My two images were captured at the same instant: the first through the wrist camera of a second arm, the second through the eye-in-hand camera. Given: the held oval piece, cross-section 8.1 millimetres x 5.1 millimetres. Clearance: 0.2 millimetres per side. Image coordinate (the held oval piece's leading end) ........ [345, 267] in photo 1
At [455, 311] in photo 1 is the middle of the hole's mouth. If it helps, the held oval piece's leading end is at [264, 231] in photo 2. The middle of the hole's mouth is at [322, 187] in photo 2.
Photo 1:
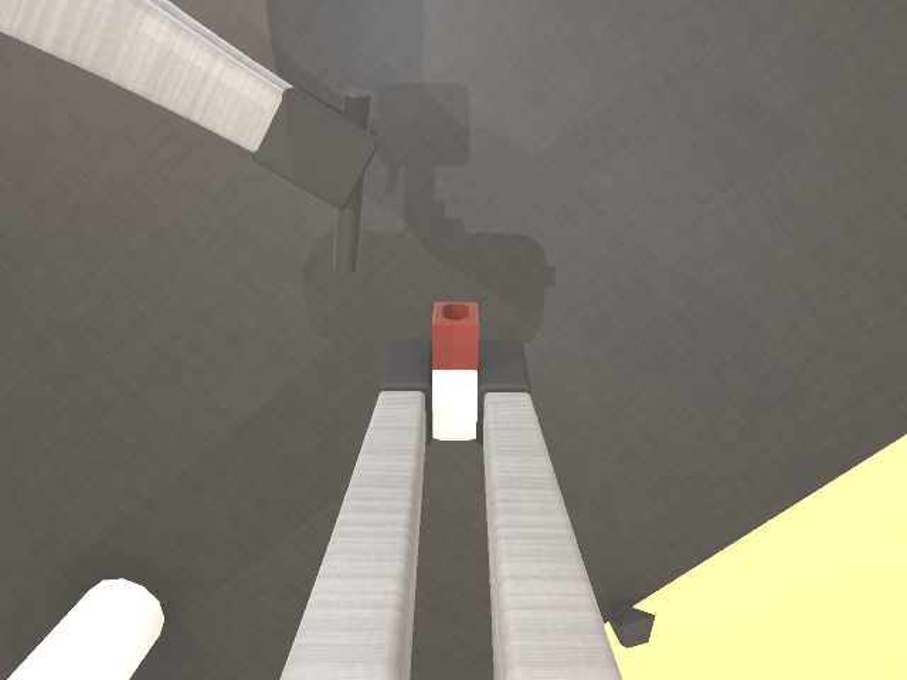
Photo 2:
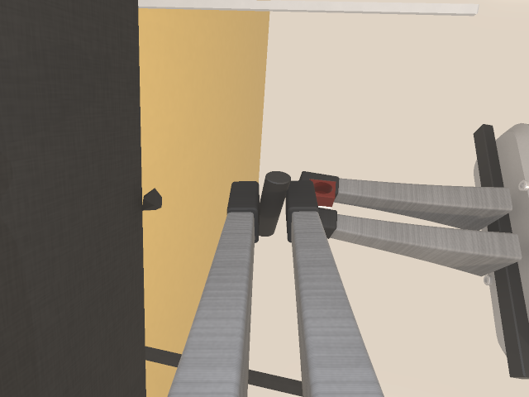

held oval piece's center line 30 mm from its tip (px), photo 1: [356, 118]
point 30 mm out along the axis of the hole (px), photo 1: [457, 134]
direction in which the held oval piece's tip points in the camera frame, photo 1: [-0.15, 0.85, 0.51]
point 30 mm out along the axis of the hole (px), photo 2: [332, 145]
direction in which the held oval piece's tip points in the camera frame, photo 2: [-0.13, 0.56, 0.82]
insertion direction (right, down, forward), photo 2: [0.03, 0.46, 0.89]
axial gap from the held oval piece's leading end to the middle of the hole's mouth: 0.18 cm
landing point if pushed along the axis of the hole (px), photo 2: [264, 232]
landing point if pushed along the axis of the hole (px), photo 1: [346, 275]
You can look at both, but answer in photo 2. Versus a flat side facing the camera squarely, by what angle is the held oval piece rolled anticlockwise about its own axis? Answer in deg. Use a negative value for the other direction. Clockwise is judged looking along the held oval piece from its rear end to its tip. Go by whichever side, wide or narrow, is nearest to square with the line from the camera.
13.5
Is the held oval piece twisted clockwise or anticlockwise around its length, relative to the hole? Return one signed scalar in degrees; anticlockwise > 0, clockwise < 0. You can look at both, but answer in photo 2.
7.8
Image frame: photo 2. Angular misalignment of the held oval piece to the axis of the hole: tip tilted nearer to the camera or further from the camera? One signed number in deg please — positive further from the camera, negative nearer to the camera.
-8.3
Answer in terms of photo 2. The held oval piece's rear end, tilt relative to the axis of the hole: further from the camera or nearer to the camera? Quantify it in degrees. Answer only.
further, 8.3°
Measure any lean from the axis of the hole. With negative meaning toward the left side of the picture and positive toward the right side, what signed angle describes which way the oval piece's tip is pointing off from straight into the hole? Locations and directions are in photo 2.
-8.0°
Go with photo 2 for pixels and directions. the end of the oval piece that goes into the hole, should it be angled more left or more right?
right
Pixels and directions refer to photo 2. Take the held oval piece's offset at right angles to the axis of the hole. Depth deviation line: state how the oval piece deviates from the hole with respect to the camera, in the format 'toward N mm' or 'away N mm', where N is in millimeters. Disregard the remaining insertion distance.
toward 22.8 mm
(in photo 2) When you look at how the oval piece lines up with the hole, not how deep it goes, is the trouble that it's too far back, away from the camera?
No
